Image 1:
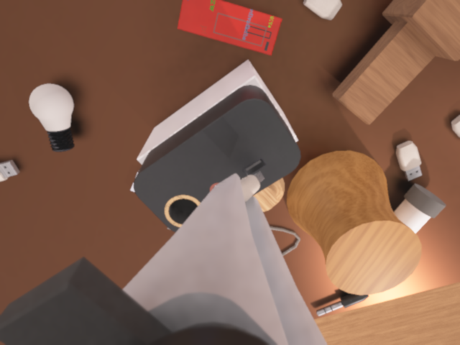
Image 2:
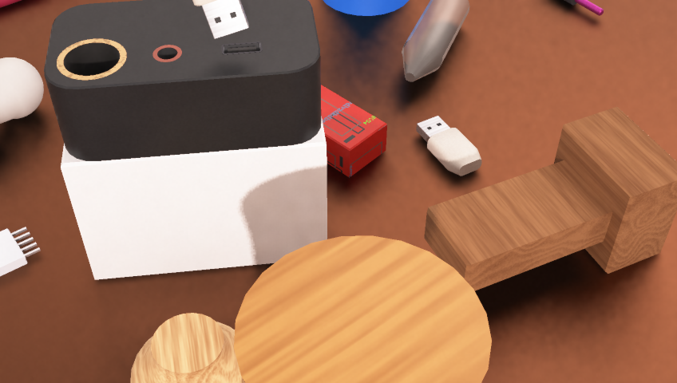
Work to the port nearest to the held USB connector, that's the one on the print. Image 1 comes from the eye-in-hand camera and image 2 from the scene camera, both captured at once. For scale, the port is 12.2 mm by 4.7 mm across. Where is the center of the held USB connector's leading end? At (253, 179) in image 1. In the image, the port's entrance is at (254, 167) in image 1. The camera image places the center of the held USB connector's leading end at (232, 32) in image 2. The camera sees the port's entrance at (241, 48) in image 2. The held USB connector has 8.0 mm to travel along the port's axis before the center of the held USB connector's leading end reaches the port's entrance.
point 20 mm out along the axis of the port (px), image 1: (257, 184)
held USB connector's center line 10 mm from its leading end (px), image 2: (221, 3)
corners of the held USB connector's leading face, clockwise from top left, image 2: (215, 36), (249, 25), (249, 28), (214, 39)
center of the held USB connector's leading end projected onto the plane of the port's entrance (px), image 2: (234, 52)
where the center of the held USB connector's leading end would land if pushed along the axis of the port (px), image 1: (252, 172)

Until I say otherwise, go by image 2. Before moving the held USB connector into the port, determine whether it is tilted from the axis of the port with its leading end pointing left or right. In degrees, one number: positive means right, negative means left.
15

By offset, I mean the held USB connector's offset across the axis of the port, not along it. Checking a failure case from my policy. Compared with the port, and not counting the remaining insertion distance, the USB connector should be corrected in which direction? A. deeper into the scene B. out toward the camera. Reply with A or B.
A

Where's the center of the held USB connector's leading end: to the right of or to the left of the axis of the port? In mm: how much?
2.7 mm left

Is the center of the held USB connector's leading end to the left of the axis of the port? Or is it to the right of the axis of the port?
left

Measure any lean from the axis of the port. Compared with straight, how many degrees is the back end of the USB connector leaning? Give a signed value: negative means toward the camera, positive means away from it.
+22°

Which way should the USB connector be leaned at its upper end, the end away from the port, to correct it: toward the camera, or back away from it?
Toward the camera

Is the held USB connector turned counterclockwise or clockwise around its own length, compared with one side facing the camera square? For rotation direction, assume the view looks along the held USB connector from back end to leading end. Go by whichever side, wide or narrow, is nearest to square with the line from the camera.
clockwise

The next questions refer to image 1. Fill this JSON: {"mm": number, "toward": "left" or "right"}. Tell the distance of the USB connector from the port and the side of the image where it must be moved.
{"mm": 1.6, "toward": "right"}

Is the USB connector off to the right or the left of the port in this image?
The left
